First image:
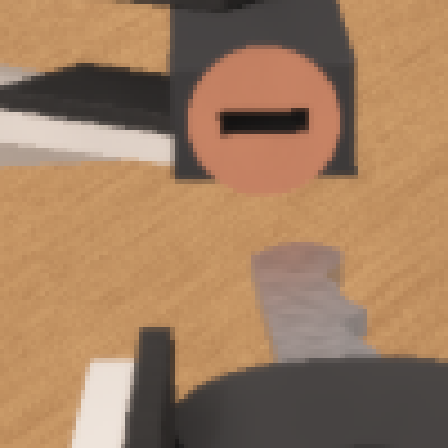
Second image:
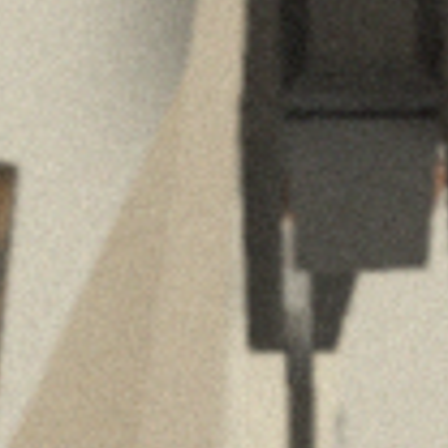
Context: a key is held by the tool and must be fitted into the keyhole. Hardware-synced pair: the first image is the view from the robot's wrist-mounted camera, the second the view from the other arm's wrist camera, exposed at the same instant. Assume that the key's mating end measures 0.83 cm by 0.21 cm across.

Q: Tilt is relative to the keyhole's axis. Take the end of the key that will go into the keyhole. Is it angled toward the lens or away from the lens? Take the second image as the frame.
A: Toward the lens
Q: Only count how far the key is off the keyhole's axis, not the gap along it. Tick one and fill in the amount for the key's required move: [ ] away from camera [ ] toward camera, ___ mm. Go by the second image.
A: Toward camera, 1.9 mm
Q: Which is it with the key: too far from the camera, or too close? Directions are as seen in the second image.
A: Too far from the camera, 1.9 mm.
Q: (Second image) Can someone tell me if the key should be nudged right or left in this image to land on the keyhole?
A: It should be nudged right.
